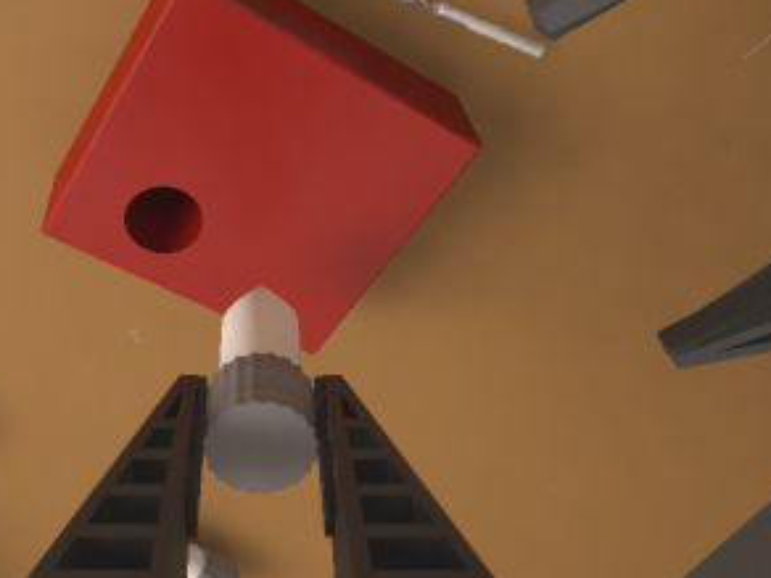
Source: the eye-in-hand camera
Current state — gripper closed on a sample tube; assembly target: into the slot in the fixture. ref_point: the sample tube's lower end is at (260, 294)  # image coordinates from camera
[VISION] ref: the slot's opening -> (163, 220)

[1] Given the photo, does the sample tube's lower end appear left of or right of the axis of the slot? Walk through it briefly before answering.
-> Leading end at (260, 294), slot at (163, 220)
Gap along the axis ≈ 14.0 mm
Pushed straight in, it lands at (257, 255)
Its miss has a component of 92.6 px right
Scale that way ≈ 4.85 px/mm
Offset = 92.6 / 4.85 = 19.1 mm
Answer: Right
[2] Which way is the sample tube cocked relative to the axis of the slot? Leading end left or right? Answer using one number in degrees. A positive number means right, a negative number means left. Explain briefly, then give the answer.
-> Leading end at (260, 294)
30 mm back along its center line: (260, 379)
If it were straight, that would be at (269, 396)
The difference has a component of 9.4 px left
At about 5.85 px/mm, that's 9.4 / 5.85 = 1.6 mm
Its back end leans asin(1.6 / 30) = 3° that way, so its leading end points right
Answer: 3
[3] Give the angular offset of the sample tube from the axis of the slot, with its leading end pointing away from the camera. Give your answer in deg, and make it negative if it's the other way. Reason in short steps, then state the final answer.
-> Leading end at (260, 294)
30 mm back along its center line: (260, 379)
If it were straight, that would be at (269, 396)
The difference has a component of 15.7 px closer to the camera
At about 4.41 px/mm, that's 15.7 / 4.41 = 3.6 mm
Its back end leans asin(3.6 / 30) = 7° that way, so its leading end points farther from the camera
Answer: 7
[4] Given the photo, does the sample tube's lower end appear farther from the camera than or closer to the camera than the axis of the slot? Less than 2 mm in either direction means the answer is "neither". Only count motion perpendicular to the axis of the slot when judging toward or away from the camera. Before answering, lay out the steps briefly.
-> Leading end at (260, 294), slot at (163, 220)
Gap along the axis ≈ 14.0 mm
Pushed straight in, it lands at (257, 255)
Its miss has a component of 35.7 px farther from the camera
Scale that way ≈ 4.09 px/mm
Offset = 35.7 / 4.09 = 8.7 mm
Answer: Farther
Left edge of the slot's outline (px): (124, 221)
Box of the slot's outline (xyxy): [124, 186, 202, 253]
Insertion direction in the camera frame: [-0.05, -0.58, 0.81]
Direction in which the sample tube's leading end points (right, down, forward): [0.00, -0.48, 0.88]
